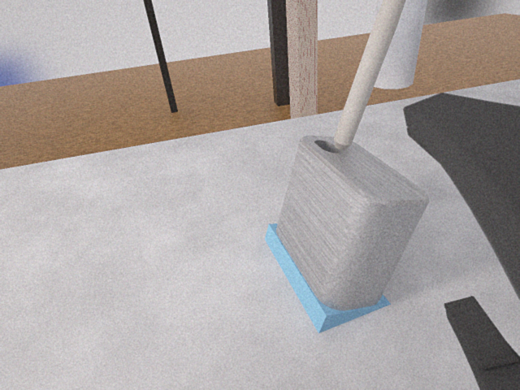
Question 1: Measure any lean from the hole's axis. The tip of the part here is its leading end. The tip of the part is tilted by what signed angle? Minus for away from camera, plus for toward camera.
-2.3°
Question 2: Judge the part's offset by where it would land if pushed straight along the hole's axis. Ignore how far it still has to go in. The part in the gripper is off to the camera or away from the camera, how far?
Away from the camera, 4.6 mm.
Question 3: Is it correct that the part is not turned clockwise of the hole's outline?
No
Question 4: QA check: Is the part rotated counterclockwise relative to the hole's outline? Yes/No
No
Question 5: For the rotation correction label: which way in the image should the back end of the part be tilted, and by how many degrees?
Left, 2.0°
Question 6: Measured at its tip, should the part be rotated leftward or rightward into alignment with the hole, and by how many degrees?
Rightward, 2.0°
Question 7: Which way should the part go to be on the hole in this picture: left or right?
left
